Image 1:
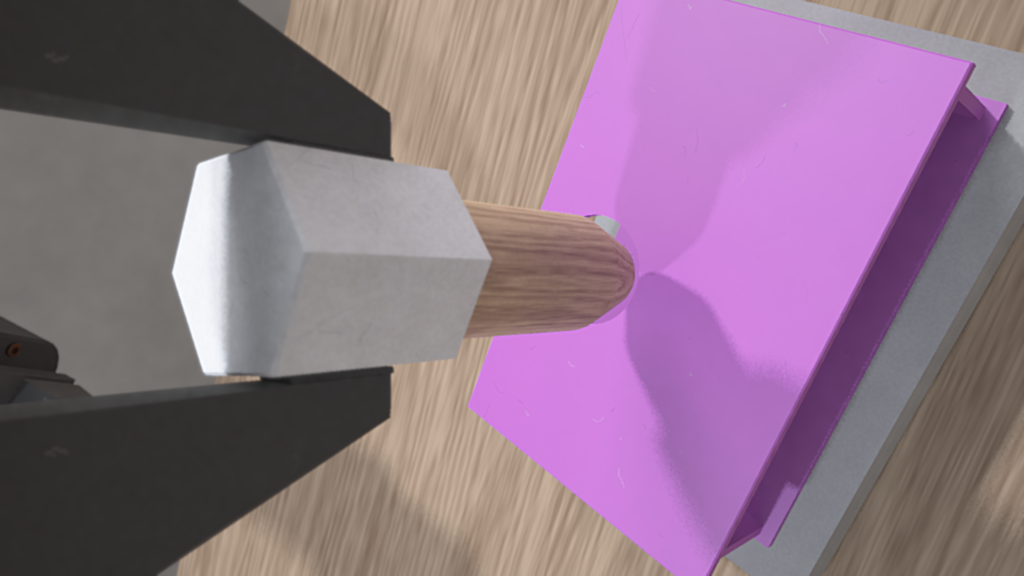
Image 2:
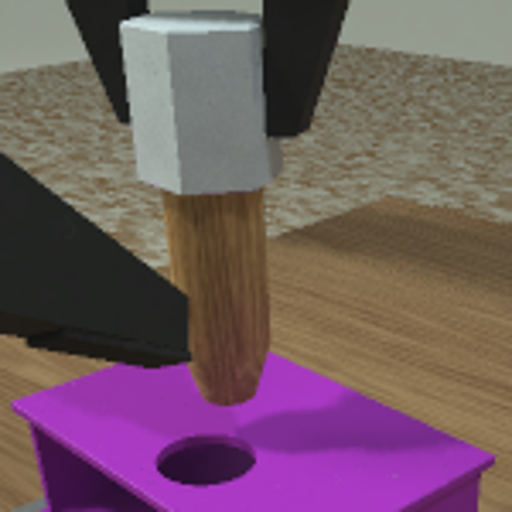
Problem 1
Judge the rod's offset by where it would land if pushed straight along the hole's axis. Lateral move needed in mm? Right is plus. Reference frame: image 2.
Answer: -7.8 mm

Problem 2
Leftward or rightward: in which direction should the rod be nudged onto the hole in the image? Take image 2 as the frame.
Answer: Leftward

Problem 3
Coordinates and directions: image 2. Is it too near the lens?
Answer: No

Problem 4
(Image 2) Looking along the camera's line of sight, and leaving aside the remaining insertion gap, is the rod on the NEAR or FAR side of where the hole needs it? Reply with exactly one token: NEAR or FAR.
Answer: FAR

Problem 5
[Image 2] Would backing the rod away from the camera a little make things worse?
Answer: Yes
